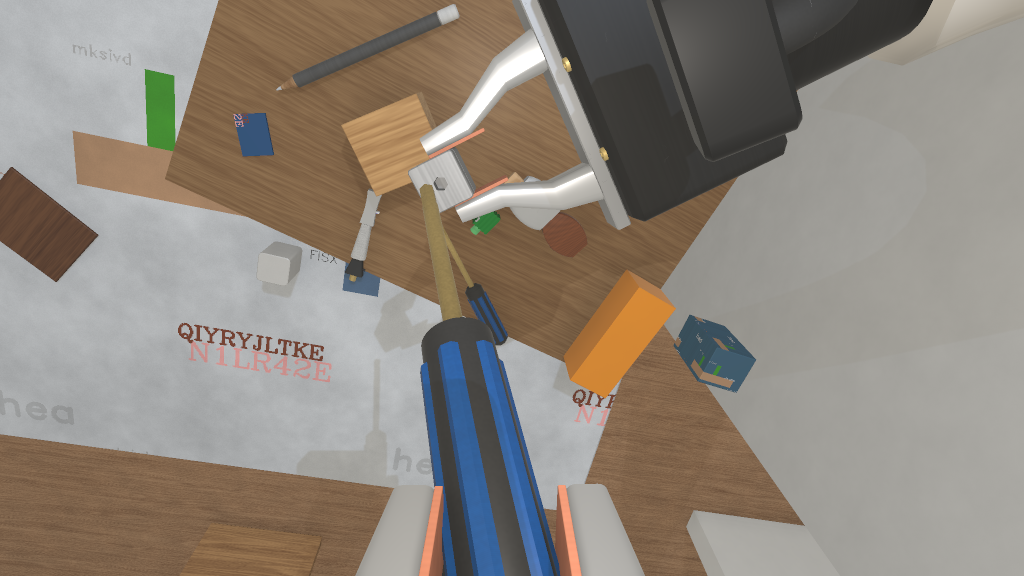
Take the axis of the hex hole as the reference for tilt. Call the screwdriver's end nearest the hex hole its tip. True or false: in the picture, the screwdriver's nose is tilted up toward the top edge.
True

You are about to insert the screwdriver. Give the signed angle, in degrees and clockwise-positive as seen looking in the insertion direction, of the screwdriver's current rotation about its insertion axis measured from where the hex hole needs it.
+11°

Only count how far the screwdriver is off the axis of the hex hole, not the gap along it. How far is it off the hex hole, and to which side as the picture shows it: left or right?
1 mm to the left

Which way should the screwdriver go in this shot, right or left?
It should go right.

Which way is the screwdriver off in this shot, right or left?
It's off to the left.

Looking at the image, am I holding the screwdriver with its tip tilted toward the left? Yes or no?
Yes

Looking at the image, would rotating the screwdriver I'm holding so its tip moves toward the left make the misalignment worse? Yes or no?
Yes

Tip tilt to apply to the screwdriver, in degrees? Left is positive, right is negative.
-12°

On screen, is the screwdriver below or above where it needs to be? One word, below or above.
above
